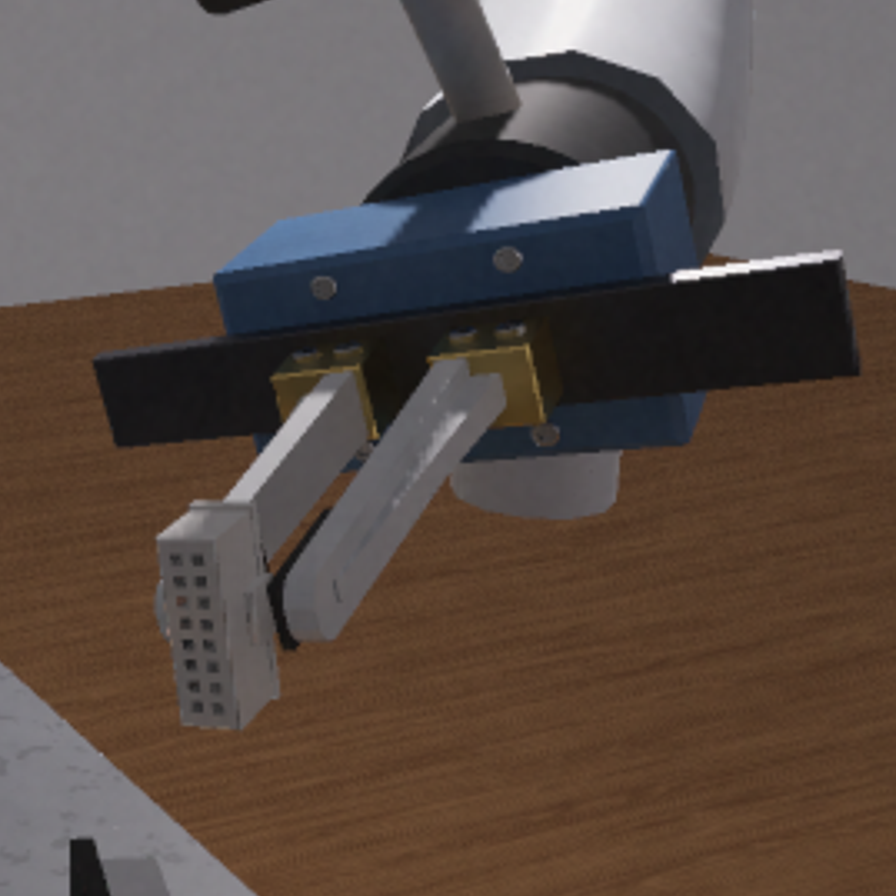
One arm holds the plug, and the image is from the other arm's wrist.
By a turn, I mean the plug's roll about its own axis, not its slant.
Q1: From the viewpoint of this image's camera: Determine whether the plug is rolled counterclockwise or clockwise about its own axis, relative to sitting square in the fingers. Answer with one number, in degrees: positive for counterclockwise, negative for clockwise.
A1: -4.5
